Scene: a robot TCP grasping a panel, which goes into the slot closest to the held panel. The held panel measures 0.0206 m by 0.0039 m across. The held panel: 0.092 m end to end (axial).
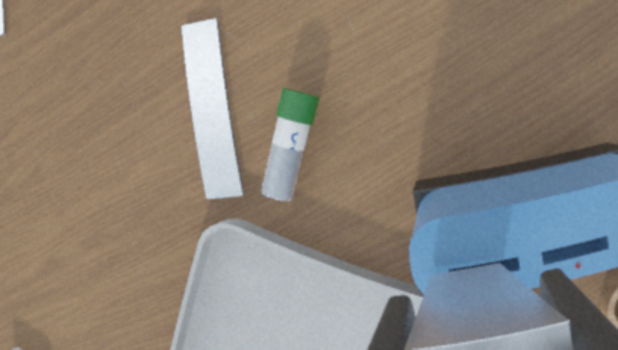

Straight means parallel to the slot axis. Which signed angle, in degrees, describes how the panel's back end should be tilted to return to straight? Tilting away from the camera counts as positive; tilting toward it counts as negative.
+12°
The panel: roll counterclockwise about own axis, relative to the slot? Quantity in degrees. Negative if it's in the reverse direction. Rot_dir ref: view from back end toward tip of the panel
0
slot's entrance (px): (484, 270)
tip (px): (466, 275)
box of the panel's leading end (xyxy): [430, 262, 501, 287]
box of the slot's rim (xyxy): [448, 256, 520, 282]
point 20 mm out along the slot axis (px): (490, 292)
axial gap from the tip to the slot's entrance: 2.0 mm
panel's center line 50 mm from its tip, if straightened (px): (477, 349)
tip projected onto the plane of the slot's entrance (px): (465, 273)
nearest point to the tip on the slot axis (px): (485, 272)
